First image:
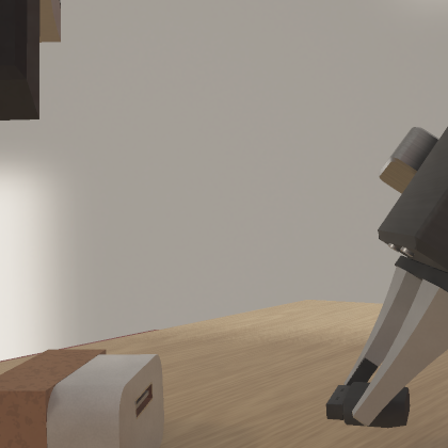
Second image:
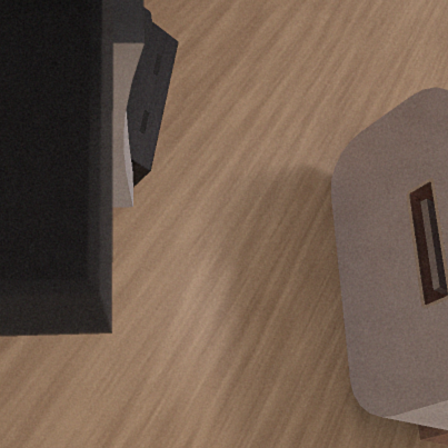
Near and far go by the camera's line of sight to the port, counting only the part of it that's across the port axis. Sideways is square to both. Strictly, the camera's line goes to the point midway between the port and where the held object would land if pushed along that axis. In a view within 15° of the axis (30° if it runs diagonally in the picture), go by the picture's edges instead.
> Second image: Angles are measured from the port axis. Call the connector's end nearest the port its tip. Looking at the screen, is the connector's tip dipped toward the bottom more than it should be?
Yes

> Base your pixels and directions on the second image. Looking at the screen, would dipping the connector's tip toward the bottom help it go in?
No

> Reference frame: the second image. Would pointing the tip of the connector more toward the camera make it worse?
Yes

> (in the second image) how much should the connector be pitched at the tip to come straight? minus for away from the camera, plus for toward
-9°
